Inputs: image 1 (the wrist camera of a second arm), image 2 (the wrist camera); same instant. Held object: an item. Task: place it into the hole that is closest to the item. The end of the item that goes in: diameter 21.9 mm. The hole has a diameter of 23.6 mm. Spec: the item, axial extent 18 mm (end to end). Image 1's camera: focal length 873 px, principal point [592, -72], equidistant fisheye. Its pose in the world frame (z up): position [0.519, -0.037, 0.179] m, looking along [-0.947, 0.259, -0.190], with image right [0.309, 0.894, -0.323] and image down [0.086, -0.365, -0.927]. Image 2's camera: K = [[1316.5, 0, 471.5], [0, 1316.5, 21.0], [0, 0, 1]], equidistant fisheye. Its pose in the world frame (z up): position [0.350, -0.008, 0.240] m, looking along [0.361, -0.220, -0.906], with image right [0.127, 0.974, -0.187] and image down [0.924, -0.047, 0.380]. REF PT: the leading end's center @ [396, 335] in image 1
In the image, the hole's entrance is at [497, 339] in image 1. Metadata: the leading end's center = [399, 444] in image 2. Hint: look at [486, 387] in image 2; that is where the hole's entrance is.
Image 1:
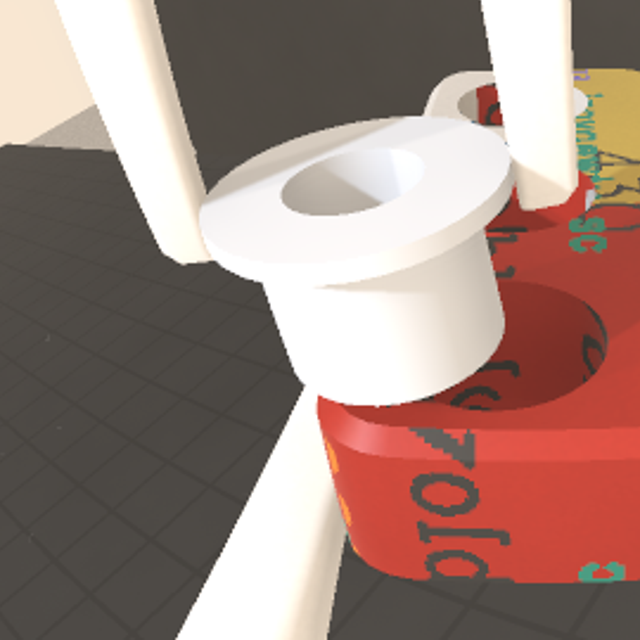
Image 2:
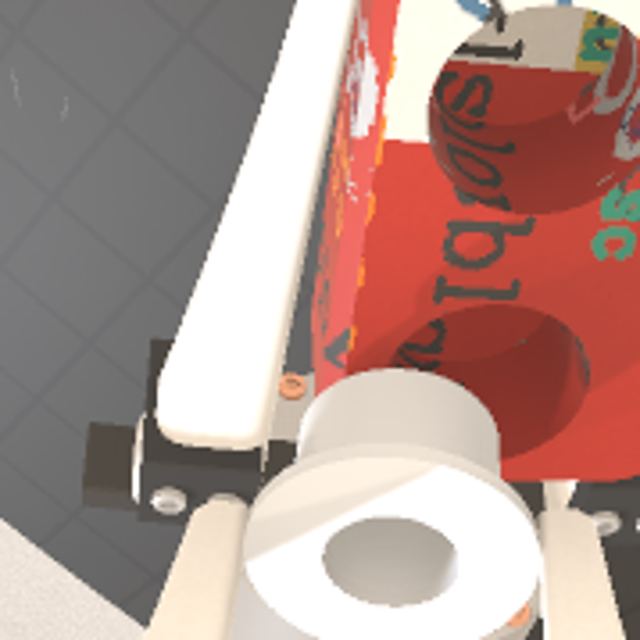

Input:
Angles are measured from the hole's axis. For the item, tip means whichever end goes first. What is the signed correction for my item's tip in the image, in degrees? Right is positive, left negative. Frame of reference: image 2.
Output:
-7°

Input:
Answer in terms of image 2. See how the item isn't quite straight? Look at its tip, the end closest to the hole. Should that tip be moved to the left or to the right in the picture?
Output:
Left

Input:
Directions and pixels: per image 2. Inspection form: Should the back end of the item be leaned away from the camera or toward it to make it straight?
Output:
The back end should be leaned 2° away from the camera.

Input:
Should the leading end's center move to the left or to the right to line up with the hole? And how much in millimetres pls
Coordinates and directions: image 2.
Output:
11 mm right

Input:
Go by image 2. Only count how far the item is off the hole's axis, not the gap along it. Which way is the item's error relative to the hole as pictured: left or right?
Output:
Left

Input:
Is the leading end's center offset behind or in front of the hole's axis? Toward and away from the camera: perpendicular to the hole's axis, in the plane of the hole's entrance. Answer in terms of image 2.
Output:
Behind

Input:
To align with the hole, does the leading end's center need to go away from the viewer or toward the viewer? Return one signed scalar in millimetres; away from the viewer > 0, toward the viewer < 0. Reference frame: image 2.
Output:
-3
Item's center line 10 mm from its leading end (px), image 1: [372, 252]
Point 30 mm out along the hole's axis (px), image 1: [481, 78]
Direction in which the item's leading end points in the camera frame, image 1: [0.14, 0.97, 0.18]
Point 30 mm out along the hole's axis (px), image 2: [531, 589]
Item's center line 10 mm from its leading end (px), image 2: [394, 508]
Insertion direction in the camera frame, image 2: [-0.13, -0.42, 0.90]
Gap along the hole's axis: 4 mm
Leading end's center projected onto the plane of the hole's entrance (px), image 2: [395, 419]
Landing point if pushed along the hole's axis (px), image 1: [401, 367]

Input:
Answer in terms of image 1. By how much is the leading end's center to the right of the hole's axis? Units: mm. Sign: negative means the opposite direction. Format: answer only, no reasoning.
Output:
-10

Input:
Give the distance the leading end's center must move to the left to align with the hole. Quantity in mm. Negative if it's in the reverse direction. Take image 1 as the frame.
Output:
-10

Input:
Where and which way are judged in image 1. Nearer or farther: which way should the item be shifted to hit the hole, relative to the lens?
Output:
Farther

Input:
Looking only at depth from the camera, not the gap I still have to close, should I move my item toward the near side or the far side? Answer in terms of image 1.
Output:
Toward the far side.

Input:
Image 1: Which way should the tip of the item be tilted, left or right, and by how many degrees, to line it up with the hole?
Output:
Left, 8 degrees

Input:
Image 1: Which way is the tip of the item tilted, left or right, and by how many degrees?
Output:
Right, 8 degrees
